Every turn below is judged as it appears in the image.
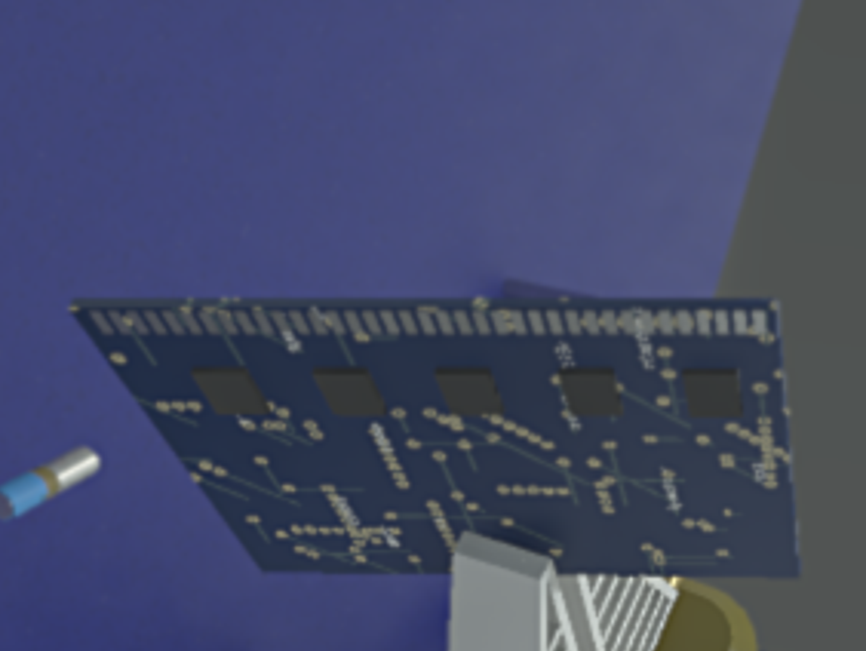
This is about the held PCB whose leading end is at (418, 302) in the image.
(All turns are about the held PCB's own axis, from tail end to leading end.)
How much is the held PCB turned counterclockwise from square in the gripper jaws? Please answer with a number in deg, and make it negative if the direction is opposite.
16

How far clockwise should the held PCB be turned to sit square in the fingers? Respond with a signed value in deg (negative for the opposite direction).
16

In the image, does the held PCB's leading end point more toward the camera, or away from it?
toward
